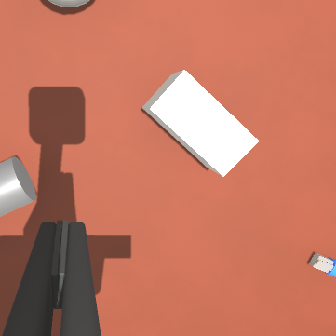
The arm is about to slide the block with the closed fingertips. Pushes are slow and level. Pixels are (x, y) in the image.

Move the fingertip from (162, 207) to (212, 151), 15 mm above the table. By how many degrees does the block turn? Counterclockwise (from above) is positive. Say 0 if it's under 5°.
22
